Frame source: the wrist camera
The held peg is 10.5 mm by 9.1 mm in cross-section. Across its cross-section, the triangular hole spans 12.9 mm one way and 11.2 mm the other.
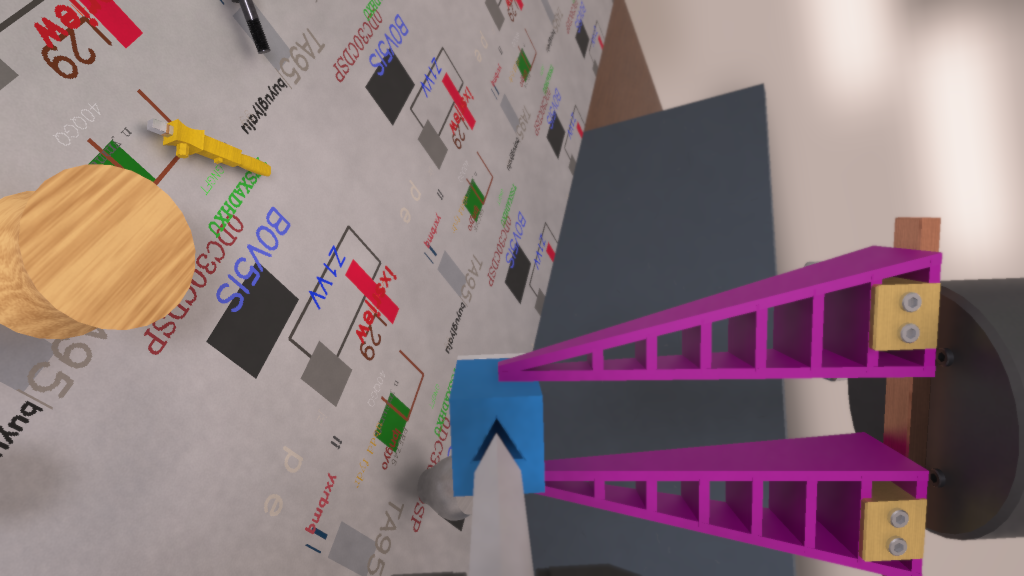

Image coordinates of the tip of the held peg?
(497, 458)

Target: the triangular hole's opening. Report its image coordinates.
(497, 446)

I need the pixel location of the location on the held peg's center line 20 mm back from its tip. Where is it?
(498, 499)

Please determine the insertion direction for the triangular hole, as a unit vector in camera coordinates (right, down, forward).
[-0.04, -0.13, 0.99]

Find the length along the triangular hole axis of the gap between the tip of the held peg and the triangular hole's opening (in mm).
16.6

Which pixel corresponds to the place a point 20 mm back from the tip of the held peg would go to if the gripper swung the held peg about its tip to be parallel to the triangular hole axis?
(498, 500)

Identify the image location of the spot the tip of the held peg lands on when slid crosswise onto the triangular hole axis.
(498, 474)

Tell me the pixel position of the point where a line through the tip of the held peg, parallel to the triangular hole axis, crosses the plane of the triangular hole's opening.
(496, 431)

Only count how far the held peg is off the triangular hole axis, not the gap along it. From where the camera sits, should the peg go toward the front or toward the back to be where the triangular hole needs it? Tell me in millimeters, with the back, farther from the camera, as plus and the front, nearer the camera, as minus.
+3.9 mm

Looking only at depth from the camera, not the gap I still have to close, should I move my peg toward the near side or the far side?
Toward the far side.

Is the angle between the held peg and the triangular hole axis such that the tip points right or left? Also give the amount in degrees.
0°
